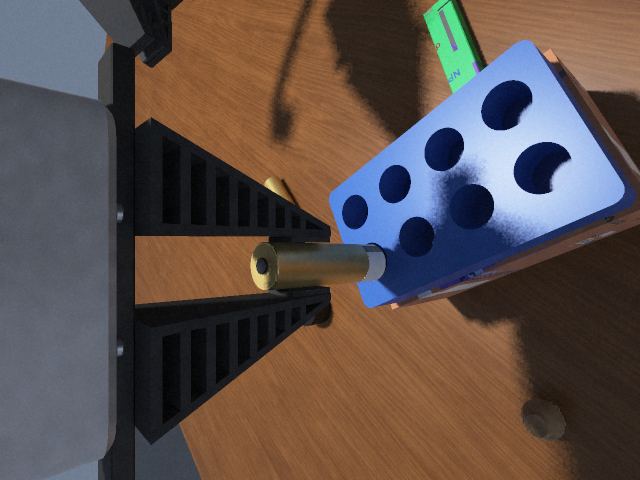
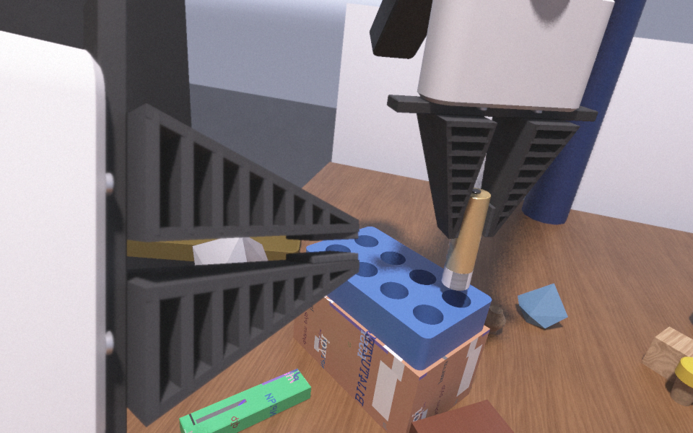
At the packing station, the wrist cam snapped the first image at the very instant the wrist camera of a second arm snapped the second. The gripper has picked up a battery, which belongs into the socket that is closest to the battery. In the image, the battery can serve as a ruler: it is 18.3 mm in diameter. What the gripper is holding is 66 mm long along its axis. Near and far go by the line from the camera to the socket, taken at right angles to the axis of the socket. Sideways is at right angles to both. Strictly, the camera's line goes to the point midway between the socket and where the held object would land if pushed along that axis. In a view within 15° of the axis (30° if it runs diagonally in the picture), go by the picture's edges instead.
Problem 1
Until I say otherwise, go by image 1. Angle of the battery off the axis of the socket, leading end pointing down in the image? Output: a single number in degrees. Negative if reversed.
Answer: 1
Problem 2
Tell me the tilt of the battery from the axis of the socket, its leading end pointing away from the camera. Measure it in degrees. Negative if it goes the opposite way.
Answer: 1
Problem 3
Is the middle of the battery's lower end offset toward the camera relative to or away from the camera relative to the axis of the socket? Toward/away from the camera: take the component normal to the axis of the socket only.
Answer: Toward
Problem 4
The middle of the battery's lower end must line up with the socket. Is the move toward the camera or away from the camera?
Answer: Away
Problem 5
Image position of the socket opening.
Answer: [372, 260]
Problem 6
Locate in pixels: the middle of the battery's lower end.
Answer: [371, 262]
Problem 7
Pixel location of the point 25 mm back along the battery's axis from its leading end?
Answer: [336, 263]
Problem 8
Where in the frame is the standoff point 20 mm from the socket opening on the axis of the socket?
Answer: [346, 262]
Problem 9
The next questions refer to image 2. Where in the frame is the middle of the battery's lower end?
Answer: [455, 283]
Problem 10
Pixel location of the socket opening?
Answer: [456, 298]
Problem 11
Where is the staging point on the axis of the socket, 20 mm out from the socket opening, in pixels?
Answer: [463, 273]
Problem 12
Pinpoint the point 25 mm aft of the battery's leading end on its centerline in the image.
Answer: [462, 250]
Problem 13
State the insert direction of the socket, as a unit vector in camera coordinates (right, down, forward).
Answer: [-0.11, 0.89, 0.44]
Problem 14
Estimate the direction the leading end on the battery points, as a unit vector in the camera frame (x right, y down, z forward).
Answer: [-0.08, 0.90, 0.43]
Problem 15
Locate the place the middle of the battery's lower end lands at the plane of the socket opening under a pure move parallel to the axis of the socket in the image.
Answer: [452, 293]
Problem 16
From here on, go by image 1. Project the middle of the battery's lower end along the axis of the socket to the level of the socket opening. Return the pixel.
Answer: [381, 262]
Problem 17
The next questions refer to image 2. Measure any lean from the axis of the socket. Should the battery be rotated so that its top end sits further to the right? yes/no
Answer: yes
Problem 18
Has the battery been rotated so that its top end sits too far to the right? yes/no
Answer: no
